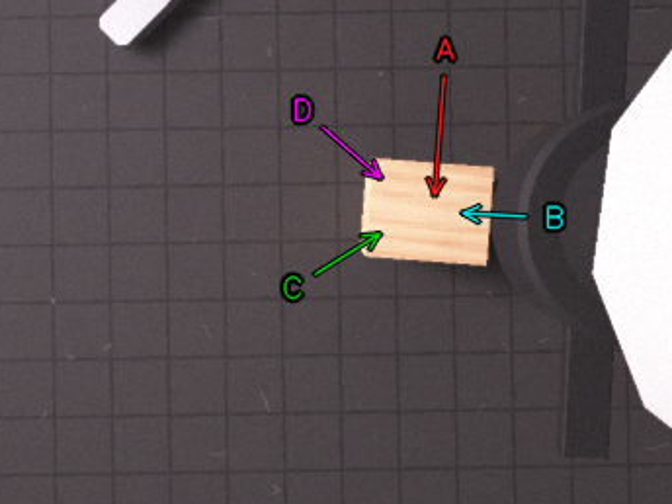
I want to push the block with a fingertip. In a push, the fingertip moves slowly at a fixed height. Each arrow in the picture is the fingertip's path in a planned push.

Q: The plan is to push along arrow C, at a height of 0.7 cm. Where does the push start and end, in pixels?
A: From (315, 274) to (379, 234)

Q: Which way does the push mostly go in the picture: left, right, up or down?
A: right

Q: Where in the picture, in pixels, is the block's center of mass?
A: (421, 211)

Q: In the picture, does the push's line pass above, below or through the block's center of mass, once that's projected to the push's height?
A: Through it

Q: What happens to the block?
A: It slides along with almost no turn.
